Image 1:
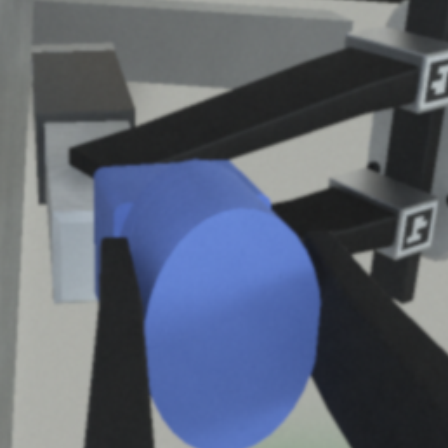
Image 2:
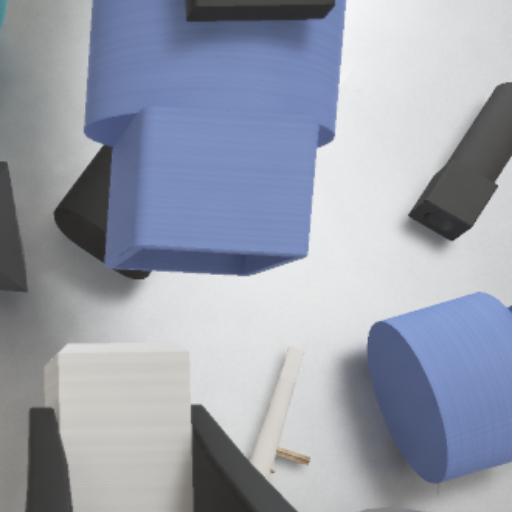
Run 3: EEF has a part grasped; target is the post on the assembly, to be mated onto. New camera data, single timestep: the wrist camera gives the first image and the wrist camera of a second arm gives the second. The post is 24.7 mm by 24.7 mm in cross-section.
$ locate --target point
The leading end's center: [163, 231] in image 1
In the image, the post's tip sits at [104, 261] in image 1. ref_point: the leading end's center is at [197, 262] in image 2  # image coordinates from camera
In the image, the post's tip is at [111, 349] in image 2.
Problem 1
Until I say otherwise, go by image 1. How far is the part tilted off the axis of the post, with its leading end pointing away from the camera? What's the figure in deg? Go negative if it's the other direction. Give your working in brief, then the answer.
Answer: Leading end at [163, 231]
50 mm back along its center line: [230, 334]
If it were straight, that would be at [203, 355]
The difference has a component of 12.7 px closer to the camera
At about 4.93 px/mm, that's 12.7 / 4.93 = 2.6 mm
Its rear end leans asin(2.6 / 50) = 3° that way, so its leading end points farther from the camera
Final answer: 3
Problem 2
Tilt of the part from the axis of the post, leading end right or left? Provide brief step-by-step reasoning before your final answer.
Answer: Leading end at [163, 231]
50 mm back along its center line: [230, 334]
If it were straight, that would be at [203, 355]
The difference has a component of 31.2 px right
At about 5.9 px/mm, that's 31.2 / 5.9 = 5.3 mm
Its rear end leans asin(5.3 / 50) = 6° that way, so its leading end points left
Final answer: Left
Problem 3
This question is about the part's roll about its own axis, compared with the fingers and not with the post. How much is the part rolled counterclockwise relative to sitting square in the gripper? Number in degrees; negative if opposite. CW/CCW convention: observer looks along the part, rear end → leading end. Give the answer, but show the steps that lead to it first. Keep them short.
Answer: Across its leading end, its midline runs from [93, 235] to [231, 226]
Square in the fingers, that would run from [93, 235] to [231, 226]
So it's rolled about 0°
Final answer: 0
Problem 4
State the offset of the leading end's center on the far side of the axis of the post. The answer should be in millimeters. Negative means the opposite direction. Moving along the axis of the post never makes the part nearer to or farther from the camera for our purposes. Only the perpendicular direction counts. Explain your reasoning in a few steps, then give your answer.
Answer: Image 1: leading end at [163, 231], post at [104, 261]
Image 2: leading end at [197, 262], post at [111, 349]
Let g be the gap along the axis, d the offset away from image 1's camera, and s the offset to the right in image 1
s ≈ 14.6 mm
In image 1 it looks -4.2 mm out along the axis: 0.46 g + 0.89 d - 0.06 s = -4.2
In image 2 it looks 15.7 mm out along the axis: 0.99 g + 0.05 d + 0.1 s = 15.7
Solving: g = 15.0 mm, d = -11.5 mm
Final answer: -11.5
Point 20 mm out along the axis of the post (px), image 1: [112, 302]
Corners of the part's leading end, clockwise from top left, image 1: [93, 167], [235, 158], [228, 290], [94, 300]
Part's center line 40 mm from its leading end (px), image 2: [213, 46]
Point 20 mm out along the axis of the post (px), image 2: [109, 251]
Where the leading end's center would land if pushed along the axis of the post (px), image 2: [199, 340]
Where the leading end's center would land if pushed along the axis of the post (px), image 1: [154, 203]
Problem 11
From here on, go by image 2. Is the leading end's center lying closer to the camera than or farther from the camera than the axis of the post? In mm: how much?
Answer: Closer, 7.8 mm
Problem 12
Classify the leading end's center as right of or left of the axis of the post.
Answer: Right
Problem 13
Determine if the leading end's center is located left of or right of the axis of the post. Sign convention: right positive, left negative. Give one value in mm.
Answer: 16.8
